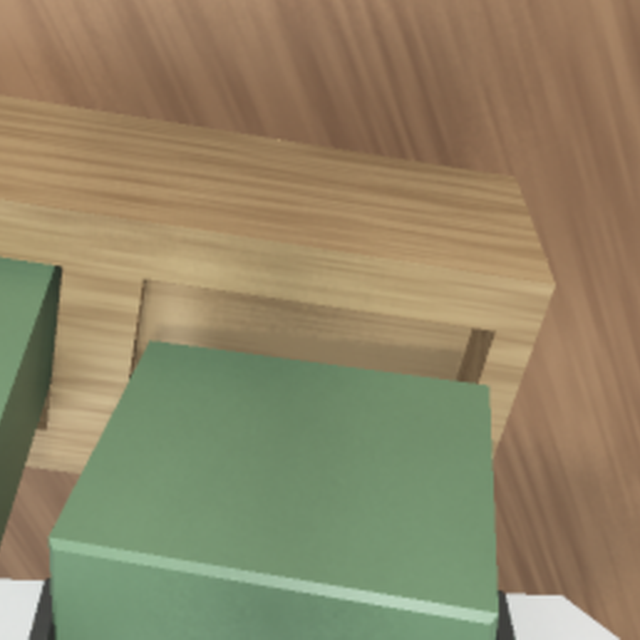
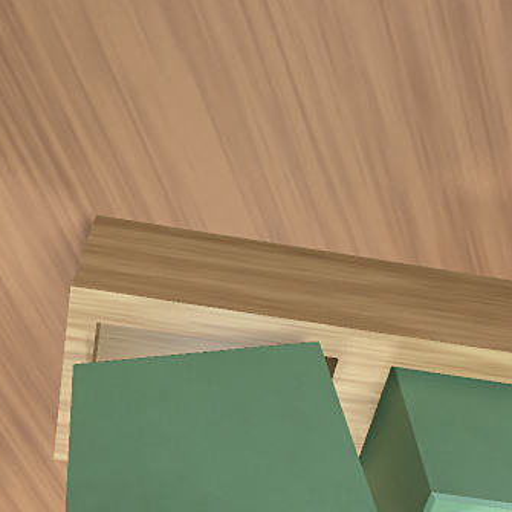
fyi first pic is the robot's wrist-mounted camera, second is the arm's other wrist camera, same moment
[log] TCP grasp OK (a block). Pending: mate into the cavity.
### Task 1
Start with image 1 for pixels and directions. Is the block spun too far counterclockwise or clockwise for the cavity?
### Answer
Counterclockwise
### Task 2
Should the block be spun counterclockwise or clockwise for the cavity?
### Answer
Clockwise
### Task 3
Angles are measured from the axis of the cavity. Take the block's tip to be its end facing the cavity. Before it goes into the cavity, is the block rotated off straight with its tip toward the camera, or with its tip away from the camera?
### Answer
It's rotated with its tip away from the camera.
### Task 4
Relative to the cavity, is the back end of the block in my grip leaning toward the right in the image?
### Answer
No
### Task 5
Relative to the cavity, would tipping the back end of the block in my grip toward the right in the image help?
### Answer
Yes
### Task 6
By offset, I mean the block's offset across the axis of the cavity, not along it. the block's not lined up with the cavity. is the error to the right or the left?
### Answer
to the right
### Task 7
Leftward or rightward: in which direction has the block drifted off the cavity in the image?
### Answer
Rightward
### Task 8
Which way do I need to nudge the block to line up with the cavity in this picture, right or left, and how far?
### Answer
Left, 1 mm
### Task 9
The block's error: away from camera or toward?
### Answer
Away from the camera.
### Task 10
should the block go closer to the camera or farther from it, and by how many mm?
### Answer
closer to the camera, 5 mm
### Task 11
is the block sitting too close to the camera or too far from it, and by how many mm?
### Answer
too far from the camera, 5 mm
